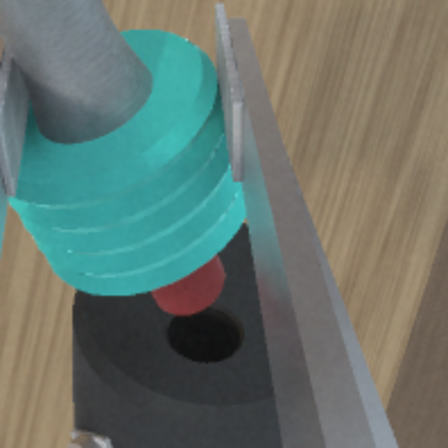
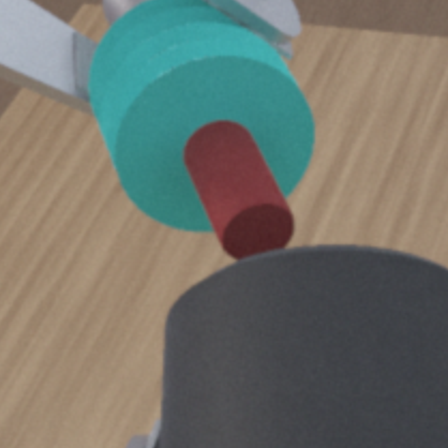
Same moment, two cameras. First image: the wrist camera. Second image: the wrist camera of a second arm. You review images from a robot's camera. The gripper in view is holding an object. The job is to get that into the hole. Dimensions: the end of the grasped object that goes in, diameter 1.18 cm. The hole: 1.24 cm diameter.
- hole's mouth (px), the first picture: (204, 330)
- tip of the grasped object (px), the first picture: (190, 284)
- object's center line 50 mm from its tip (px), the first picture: (61, 36)
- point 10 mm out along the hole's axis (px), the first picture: (208, 287)
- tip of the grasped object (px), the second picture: (259, 234)
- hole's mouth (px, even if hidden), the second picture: (291, 314)
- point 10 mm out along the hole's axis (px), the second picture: (290, 254)
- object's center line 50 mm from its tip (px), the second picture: (168, 46)
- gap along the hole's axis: 13.5 mm
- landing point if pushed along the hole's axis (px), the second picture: (259, 315)
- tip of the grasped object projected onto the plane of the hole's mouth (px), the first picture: (184, 344)
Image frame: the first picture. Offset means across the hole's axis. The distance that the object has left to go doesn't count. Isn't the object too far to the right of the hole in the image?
No
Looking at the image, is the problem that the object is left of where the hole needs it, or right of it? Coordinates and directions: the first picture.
It's left of it.
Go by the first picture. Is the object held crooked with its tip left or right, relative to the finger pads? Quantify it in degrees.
right, 17.3 degrees
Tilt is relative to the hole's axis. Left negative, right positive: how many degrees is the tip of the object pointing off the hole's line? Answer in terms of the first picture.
21.8°
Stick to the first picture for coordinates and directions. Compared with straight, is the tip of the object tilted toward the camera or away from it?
The tip is tilted 8.4° away from the camera.
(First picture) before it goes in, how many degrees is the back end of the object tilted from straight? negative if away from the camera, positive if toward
+8.4°
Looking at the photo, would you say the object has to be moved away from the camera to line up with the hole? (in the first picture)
Yes
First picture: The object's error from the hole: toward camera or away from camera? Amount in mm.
Toward camera, 3.5 mm.
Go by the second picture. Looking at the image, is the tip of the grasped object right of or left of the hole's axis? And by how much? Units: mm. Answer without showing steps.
left, 4.6 mm
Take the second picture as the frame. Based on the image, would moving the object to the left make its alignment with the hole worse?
Yes
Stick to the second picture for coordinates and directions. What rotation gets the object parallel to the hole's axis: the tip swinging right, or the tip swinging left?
left
